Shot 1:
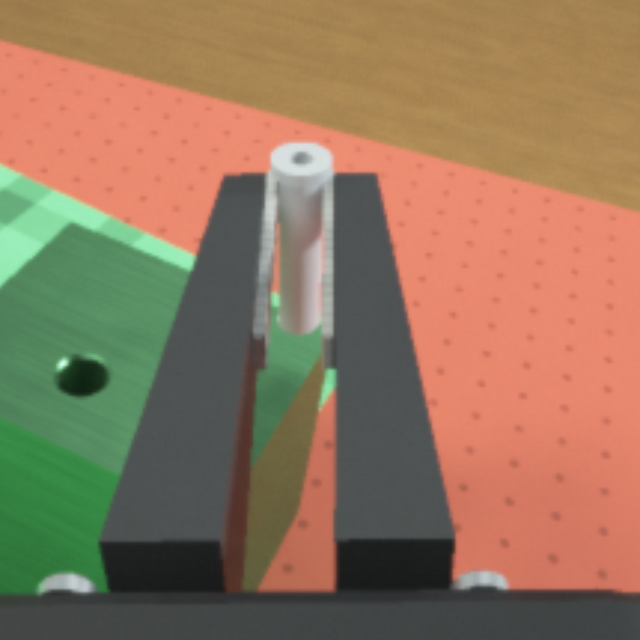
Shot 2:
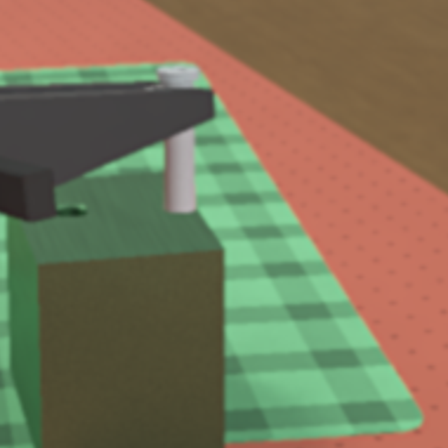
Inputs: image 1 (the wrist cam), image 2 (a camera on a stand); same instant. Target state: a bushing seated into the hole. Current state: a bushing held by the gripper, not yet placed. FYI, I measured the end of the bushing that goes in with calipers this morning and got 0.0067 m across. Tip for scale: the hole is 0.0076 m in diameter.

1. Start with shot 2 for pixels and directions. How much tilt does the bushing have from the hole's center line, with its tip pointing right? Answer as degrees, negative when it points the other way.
0

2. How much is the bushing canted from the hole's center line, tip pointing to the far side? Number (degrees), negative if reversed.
-7

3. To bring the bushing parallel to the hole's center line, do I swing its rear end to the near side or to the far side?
near side

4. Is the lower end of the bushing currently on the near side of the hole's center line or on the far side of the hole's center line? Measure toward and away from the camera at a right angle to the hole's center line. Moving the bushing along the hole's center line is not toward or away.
near side

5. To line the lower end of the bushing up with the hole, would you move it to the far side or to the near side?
far side
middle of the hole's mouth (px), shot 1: (82, 374)
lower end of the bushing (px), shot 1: (298, 319)
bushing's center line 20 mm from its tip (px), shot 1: (300, 216)
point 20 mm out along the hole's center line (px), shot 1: (84, 278)
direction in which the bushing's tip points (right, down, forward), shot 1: [-0.04, 0.88, 0.46]
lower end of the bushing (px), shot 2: (179, 208)
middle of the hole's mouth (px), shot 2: (70, 210)
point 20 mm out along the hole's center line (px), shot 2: (68, 127)
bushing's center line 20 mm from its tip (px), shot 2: (178, 117)
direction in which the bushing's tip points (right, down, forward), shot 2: [0.02, 0.99, 0.12]
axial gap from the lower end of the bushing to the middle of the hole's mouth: 9 mm
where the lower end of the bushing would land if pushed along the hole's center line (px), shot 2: (180, 246)
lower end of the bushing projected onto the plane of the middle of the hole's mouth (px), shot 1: (292, 357)

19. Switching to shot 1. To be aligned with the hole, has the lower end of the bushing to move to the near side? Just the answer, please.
yes

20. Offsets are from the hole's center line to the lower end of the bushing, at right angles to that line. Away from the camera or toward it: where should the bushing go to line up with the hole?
Toward it
